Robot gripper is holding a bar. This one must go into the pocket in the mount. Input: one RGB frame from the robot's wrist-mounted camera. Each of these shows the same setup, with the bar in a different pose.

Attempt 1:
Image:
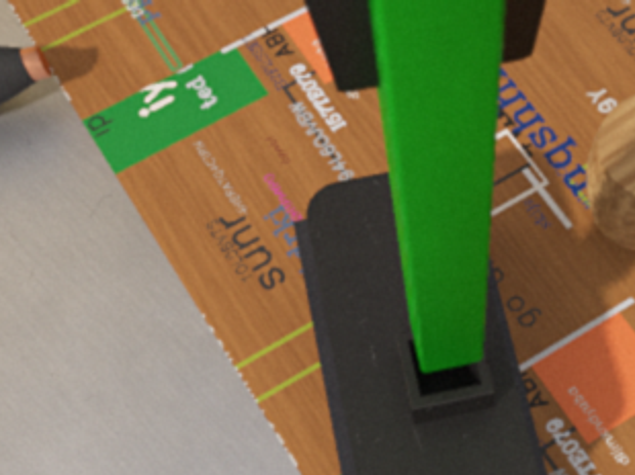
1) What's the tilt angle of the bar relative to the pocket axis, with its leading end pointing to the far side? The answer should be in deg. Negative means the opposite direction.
0
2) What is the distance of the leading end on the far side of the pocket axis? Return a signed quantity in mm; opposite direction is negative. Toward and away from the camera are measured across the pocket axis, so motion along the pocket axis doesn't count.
+2.6
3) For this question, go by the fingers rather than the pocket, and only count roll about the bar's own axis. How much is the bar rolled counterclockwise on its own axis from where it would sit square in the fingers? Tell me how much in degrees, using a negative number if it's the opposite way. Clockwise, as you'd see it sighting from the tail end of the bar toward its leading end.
0
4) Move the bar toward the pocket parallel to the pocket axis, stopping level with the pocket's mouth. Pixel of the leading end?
[446, 352]
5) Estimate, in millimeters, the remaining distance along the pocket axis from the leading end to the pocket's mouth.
7.6 mm

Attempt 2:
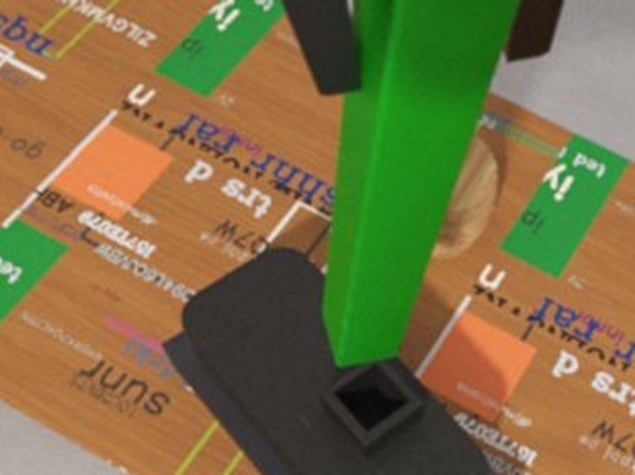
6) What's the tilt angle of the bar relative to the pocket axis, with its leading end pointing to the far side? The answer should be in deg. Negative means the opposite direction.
+6
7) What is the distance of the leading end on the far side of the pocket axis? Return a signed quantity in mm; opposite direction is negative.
-0.5
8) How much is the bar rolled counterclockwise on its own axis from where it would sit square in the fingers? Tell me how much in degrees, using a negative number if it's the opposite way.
+4
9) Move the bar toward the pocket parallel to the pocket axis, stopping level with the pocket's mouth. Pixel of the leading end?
[366, 398]
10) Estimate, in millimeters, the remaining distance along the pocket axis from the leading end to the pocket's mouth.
35.7 mm

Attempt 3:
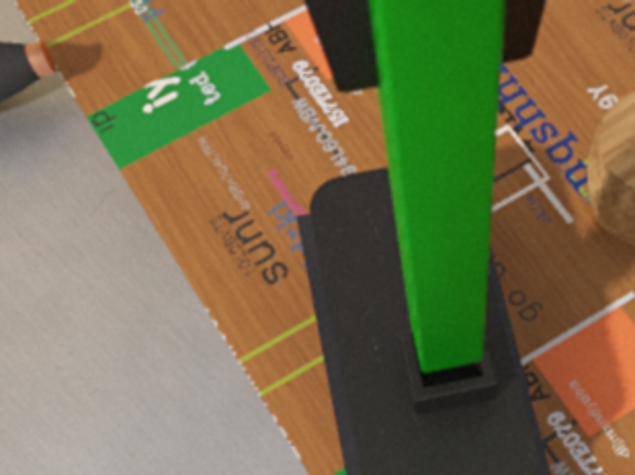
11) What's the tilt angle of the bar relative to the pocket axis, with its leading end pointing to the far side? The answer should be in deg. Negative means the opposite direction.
0
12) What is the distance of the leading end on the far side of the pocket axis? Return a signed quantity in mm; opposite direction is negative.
0.0
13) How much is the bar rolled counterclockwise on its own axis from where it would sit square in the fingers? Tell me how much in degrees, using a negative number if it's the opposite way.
0
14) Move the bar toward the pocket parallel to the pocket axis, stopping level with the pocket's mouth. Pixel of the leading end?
[447, 353]
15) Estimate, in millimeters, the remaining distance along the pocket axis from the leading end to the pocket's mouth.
8.7 mm

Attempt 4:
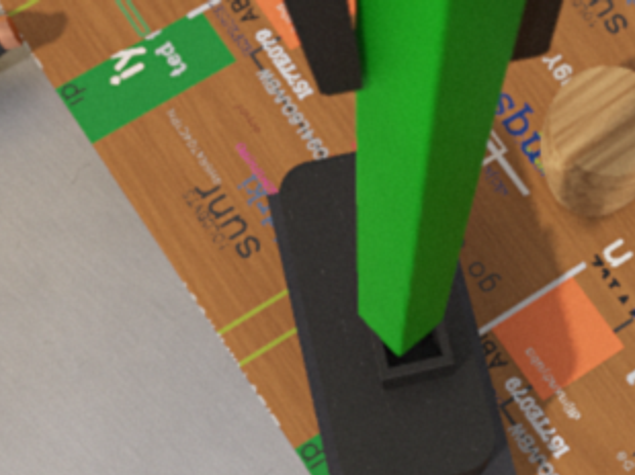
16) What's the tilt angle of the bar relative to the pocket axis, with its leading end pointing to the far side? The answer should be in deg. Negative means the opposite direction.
0
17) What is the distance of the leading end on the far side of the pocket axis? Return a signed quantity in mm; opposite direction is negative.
-5.0
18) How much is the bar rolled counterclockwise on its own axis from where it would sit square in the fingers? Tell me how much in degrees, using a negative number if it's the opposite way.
+31
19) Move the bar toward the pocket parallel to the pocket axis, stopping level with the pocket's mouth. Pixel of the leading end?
[406, 353]
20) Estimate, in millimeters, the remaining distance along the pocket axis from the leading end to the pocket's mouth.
27.4 mm

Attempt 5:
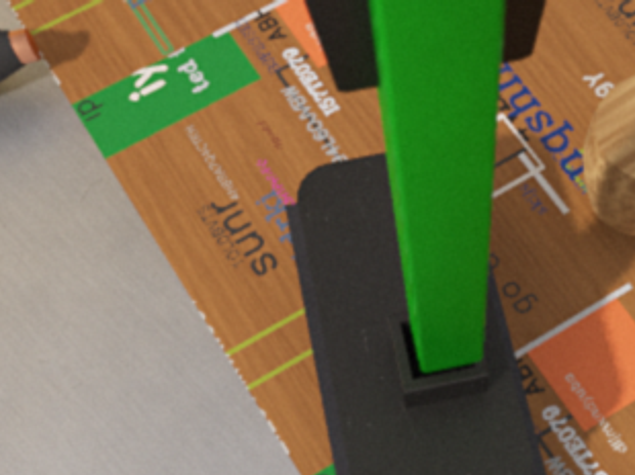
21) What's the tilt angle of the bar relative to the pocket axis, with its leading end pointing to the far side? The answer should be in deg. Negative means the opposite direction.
0
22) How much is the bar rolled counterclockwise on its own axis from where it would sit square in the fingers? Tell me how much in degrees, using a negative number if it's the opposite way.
0
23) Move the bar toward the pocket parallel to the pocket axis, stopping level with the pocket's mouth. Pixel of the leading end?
[446, 344]
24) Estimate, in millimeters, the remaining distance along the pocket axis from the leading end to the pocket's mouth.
3.1 mm

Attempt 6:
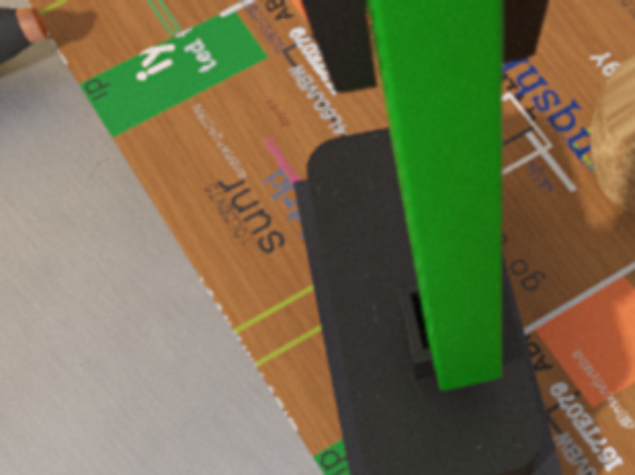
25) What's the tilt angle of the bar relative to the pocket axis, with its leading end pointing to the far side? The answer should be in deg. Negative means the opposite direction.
-4
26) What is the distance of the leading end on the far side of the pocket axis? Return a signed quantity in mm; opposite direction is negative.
-11.9
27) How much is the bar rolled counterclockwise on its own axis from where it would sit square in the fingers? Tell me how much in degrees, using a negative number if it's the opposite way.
0
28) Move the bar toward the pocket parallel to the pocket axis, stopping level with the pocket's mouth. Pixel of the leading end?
[465, 359]
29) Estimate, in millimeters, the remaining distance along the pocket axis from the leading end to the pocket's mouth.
1.6 mm

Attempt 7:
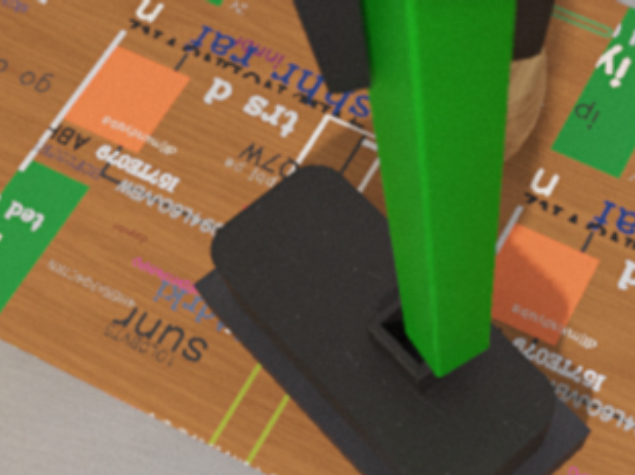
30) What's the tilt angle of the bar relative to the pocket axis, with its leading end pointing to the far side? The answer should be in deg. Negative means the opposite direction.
-1
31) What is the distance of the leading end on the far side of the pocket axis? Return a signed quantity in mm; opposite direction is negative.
-8.8
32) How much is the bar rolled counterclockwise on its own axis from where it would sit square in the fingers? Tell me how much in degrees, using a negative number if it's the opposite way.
+21
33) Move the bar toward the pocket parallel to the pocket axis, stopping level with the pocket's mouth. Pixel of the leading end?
[448, 355]
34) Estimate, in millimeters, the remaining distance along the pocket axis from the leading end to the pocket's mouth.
10.1 mm

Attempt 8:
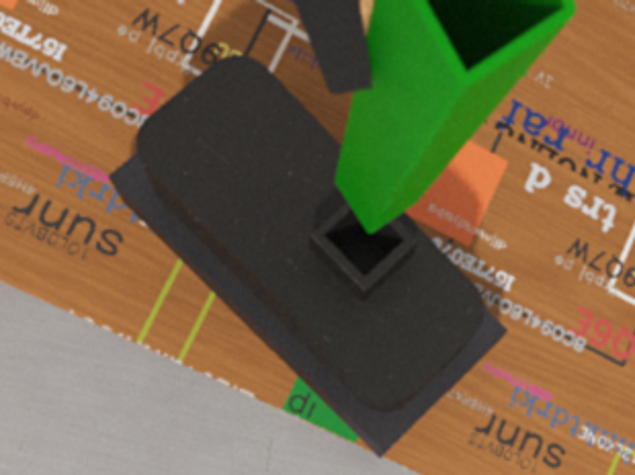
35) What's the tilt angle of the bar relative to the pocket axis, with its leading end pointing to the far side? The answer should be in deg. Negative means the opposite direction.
+14
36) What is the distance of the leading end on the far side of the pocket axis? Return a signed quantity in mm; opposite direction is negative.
+1.6
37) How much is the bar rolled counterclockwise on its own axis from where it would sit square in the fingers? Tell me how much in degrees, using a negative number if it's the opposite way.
+22
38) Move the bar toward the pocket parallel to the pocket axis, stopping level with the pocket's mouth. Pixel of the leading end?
[369, 232]
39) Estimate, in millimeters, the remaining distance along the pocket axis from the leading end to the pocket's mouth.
26.0 mm
